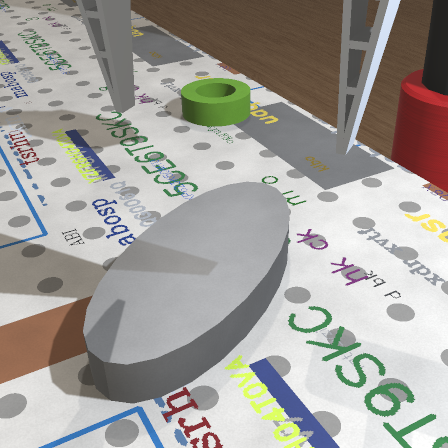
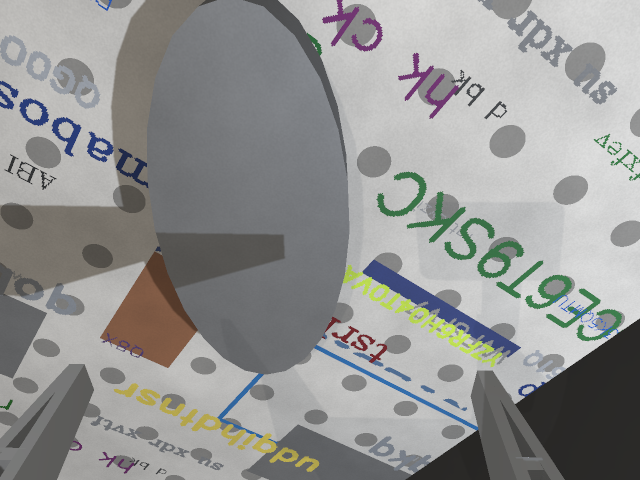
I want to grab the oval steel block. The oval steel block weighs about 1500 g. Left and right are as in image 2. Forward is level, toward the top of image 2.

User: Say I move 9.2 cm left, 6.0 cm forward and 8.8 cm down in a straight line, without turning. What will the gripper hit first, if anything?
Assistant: The oval steel block
